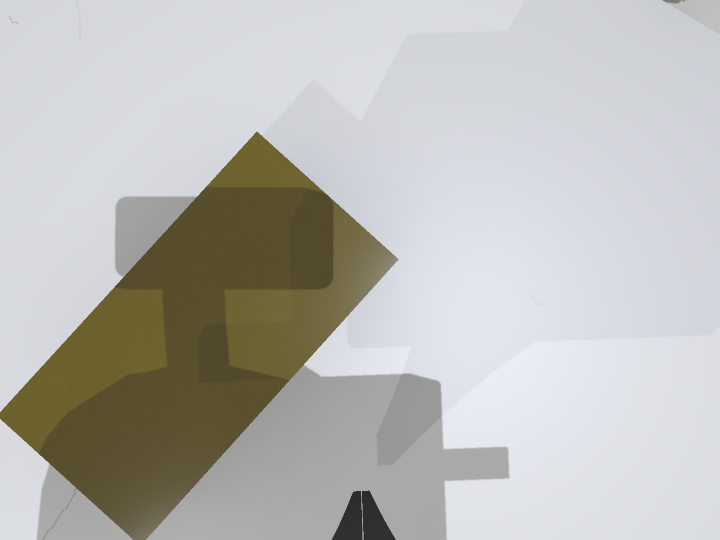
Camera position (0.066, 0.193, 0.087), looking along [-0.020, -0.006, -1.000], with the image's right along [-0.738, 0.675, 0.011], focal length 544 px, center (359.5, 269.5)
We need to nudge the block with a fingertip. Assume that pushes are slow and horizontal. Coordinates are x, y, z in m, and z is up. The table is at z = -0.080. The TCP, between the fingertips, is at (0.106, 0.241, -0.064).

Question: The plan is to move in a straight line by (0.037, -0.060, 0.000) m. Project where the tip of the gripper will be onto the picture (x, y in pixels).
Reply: (115, 437)

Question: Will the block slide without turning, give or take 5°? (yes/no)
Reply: no

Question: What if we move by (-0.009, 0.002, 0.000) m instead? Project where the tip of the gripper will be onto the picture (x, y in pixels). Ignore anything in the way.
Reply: (390, 489)
